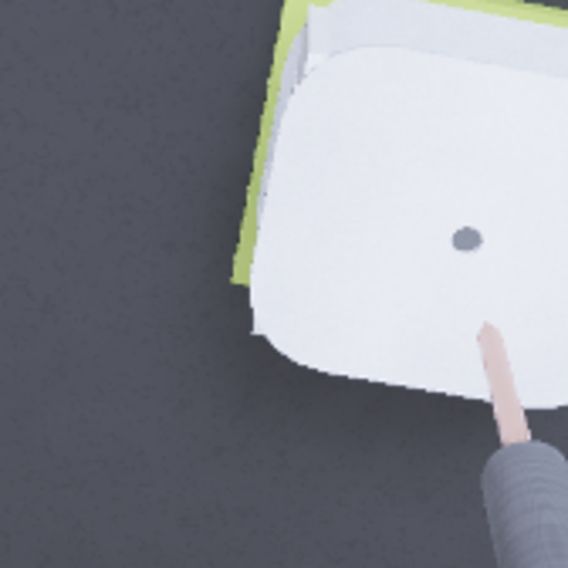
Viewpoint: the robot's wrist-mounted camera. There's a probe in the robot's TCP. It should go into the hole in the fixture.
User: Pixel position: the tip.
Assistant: (485, 322)
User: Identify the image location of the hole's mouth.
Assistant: (466, 241)
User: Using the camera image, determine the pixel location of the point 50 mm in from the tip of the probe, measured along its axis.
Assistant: (538, 527)
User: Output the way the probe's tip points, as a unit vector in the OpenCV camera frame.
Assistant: [0.01, -0.32, 0.95]
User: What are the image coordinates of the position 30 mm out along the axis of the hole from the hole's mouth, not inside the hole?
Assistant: (488, 337)
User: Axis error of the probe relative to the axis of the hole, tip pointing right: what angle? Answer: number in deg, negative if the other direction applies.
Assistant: -1
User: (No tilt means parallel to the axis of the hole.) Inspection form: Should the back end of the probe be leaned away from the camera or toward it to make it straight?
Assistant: The back end should be leaned 3° away from the camera.
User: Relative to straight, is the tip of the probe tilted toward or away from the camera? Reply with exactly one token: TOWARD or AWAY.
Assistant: AWAY
